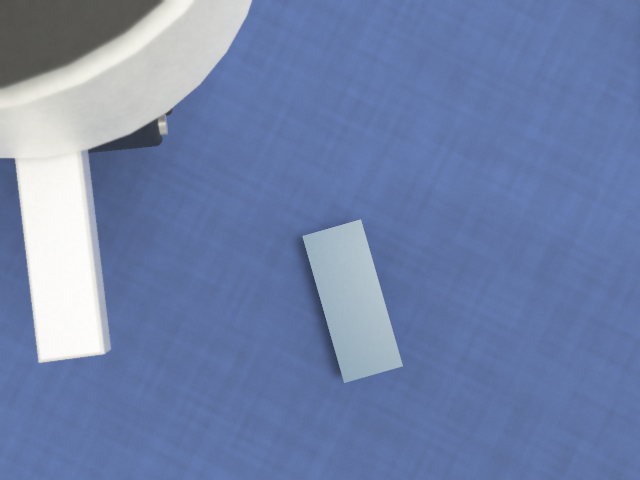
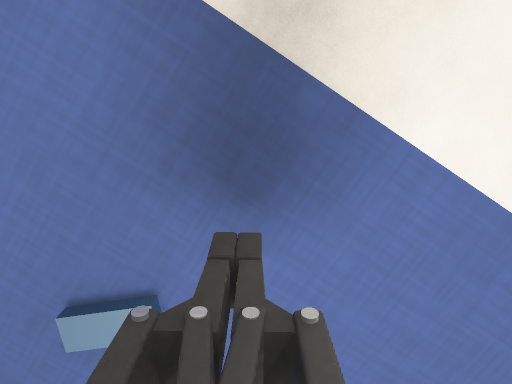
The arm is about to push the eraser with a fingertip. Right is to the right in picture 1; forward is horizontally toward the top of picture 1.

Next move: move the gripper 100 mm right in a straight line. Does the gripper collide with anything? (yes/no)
no
